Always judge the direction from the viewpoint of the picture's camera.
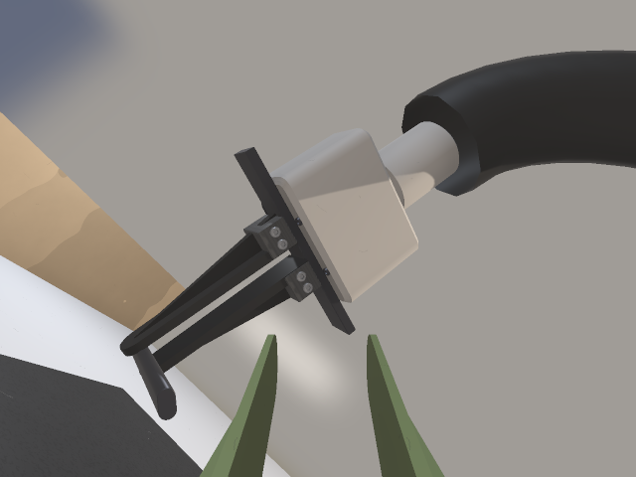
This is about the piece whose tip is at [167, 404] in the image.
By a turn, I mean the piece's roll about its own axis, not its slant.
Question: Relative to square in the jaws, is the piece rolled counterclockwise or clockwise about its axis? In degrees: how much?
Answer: 28 deg clockwise
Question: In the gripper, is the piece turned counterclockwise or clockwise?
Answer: clockwise
